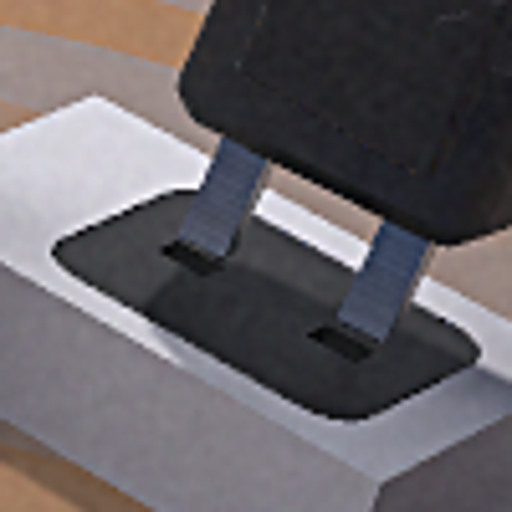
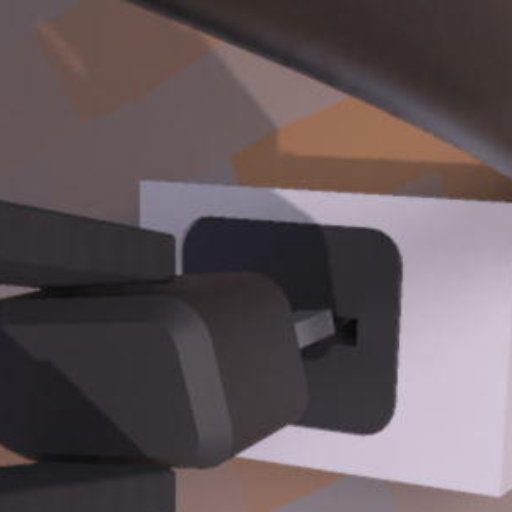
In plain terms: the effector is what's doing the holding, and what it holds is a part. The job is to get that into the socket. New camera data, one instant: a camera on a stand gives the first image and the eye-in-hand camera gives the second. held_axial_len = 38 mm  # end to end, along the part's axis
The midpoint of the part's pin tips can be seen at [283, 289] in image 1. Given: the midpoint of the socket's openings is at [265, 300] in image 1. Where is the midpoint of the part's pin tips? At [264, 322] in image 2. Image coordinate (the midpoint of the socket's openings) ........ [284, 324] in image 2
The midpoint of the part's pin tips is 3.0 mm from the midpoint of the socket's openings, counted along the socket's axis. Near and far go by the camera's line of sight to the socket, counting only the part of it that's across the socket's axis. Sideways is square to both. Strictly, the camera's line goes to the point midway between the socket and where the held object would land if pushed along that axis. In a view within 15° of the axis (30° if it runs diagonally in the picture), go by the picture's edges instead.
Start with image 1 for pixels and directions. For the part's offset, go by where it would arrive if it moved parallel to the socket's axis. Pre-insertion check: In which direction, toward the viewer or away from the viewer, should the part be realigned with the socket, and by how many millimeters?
Away from the viewer, 1.2 mm
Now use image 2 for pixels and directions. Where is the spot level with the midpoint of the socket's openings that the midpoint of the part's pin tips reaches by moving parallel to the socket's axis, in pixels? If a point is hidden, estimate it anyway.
[275, 321]
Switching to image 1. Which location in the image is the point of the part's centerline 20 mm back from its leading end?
[350, 144]
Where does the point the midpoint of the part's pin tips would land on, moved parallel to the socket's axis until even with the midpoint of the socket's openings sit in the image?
[276, 309]
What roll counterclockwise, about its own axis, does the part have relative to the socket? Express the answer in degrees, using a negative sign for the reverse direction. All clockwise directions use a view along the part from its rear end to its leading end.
7
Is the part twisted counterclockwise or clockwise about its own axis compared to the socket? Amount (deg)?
counterclockwise, 7°
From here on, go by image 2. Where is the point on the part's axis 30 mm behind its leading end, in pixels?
[127, 373]
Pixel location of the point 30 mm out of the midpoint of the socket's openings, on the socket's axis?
[152, 333]
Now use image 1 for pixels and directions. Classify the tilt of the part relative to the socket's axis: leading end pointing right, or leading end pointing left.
left
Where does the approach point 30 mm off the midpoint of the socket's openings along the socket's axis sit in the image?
[338, 90]
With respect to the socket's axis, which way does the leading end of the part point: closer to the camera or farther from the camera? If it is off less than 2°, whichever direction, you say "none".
closer
